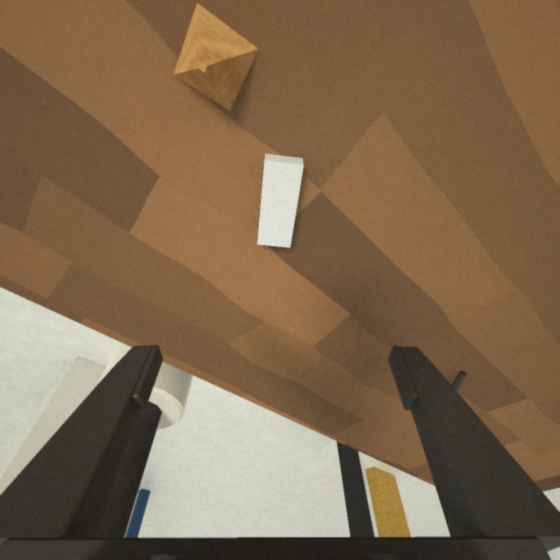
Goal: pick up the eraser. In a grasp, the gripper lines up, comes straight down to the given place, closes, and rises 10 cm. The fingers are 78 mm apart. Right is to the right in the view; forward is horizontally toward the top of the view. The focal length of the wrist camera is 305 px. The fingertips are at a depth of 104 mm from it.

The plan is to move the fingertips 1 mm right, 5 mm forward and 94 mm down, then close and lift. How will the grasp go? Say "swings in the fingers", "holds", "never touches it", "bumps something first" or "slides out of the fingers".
never touches it

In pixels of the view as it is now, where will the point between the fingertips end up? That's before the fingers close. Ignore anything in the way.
(277, 214)

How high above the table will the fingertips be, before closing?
18 mm
